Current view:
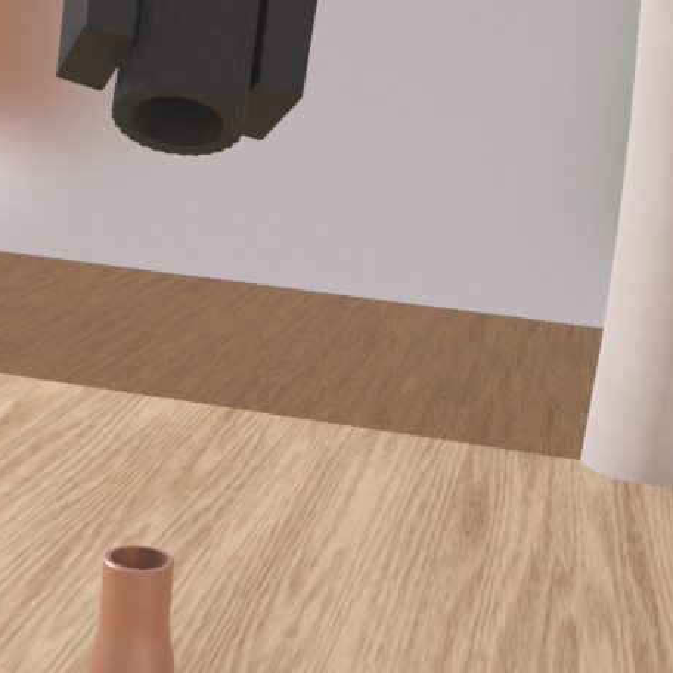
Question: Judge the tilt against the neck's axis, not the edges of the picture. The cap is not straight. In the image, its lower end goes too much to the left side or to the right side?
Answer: left
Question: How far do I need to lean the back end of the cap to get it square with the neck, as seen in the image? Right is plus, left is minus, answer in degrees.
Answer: -3°
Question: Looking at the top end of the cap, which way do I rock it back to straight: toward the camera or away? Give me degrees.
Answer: Toward the camera, 34°
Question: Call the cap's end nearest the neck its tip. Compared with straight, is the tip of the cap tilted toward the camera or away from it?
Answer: The tip is tilted 34° toward the camera.
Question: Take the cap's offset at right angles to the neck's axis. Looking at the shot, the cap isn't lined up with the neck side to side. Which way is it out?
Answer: Right
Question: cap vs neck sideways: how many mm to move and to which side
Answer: 1.3 mm, left
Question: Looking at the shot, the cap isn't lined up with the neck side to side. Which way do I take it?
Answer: Left
